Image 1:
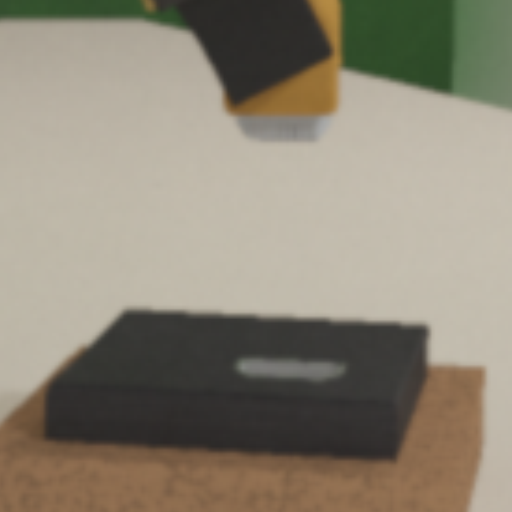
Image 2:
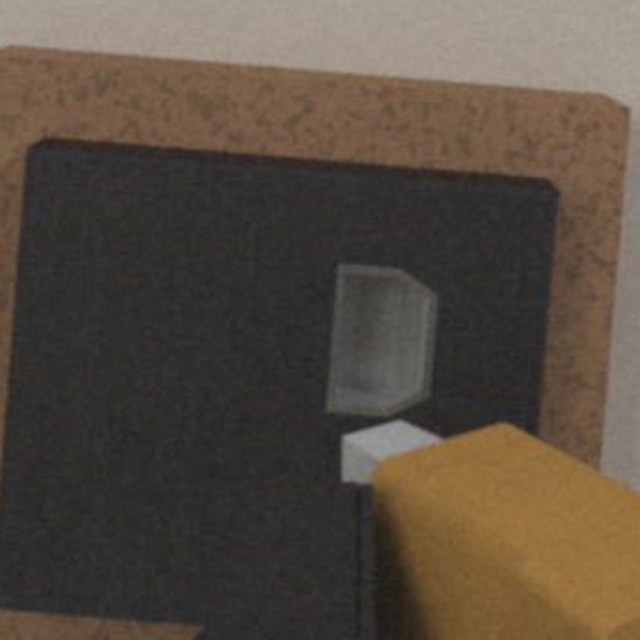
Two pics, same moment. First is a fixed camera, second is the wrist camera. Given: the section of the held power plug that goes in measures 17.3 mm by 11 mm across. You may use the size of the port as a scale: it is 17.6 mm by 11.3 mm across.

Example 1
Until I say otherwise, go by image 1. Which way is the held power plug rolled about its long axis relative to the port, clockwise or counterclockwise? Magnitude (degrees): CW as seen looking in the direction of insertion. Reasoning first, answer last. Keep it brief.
Across its tip, its midline runs from x=236, y=121 to x=332, y=121
Matched to the port, that would run from x=237, y=118 to x=332, y=124
So it's rolled about 5° counterclockwise
Final answer: Counterclockwise, 5 degrees
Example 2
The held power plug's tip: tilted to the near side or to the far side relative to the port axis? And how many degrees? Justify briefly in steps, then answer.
If it were straight, the held power plug would be seen about 83° from end-on
It's seen about 49° from end-on
Its back end leans 83 - 49 = 34° to the near side, so its tip points to the far side
Final answer: Far side, 34 degrees
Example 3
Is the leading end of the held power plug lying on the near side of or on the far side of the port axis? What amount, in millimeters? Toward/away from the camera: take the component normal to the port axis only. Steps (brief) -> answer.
Image 1: tip at x=284, y=121, port at x=289, y=369
Image 2: tip at x=388, y=510, port at x=382, y=341
Let g be the gap along the axis, d the offset away from image 1's camera, and s the offset to the right in image 1
s ≈ -1.9 mm
In image 1 it looks 44.0 mm out along the axis: 0.98 g + 0.21 d = 44.0
In image 2 it looks -0.2 mm across the axis (right is positive): -1.0 d = -0.2
Solving: g = 44.9 mm, d = 0.2 mm
Final answer: Far side, 0.2 mm
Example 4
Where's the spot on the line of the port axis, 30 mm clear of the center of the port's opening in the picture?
x=293, y=204
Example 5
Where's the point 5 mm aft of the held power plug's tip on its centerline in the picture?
x=283, y=100
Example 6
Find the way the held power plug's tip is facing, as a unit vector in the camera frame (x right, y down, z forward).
[0.06, 0.77, 0.63]
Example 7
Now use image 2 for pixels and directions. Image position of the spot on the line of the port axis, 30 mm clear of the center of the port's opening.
x=387, y=430
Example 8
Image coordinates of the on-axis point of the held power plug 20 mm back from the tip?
x=529, y=609
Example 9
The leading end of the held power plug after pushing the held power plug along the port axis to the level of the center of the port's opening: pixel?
x=381, y=356
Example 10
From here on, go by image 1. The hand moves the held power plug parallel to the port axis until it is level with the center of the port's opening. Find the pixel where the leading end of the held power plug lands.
x=278, y=368
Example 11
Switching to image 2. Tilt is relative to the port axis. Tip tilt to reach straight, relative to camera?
4° away from the camera.
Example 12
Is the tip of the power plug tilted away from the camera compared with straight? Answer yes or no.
no
